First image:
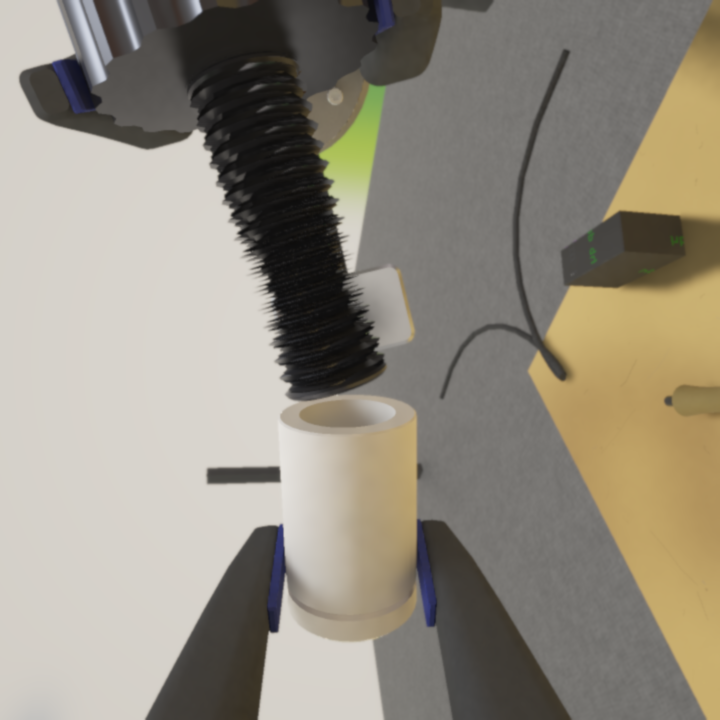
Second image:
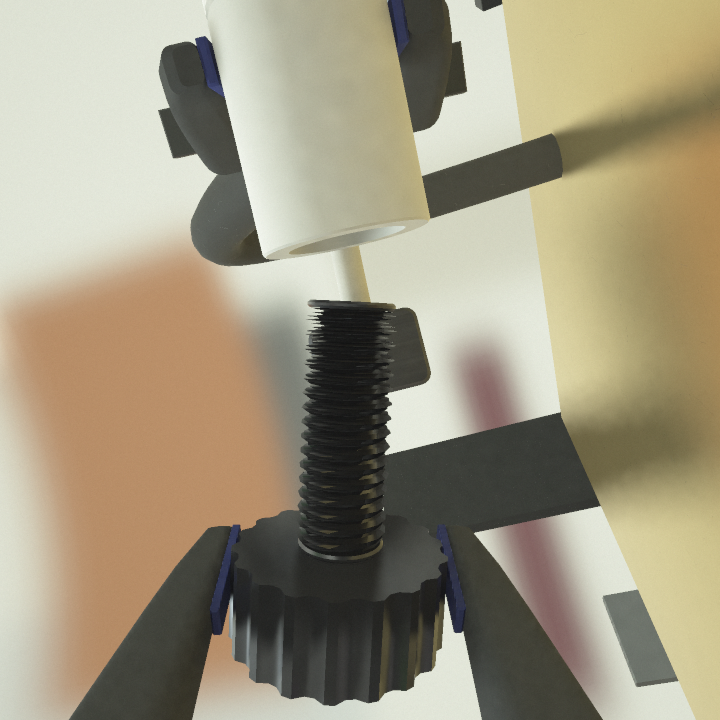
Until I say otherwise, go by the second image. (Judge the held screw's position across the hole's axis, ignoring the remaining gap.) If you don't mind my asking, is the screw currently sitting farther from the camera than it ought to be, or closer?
farther
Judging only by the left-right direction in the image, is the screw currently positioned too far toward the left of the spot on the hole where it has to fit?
Yes
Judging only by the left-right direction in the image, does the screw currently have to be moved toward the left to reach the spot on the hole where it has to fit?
No
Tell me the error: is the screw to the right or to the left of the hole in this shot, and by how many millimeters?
To the left, 2 millimeters
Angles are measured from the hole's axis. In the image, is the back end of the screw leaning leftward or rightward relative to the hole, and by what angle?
Leftward, 15°
